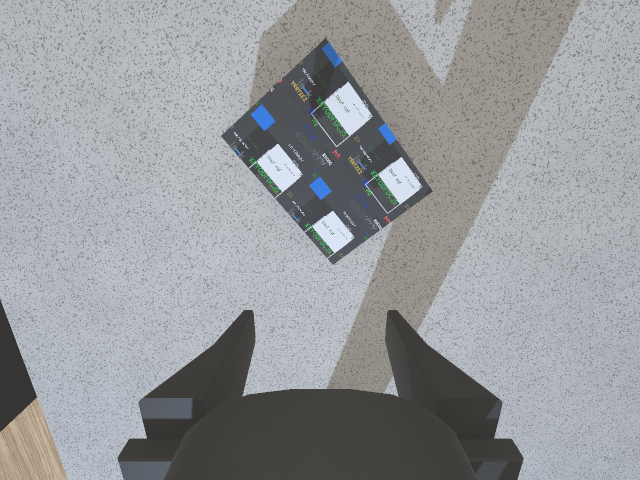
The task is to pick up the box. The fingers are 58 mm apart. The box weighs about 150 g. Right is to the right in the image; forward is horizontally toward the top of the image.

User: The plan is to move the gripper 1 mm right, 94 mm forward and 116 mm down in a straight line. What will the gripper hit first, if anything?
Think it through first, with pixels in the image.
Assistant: Path of the gripper's tip: (320, 325) to (322, 111)
Height above the table: 151 mm to 35 mm
After 113 mm, a finger hits the box at (270, 136).
Answer: The box
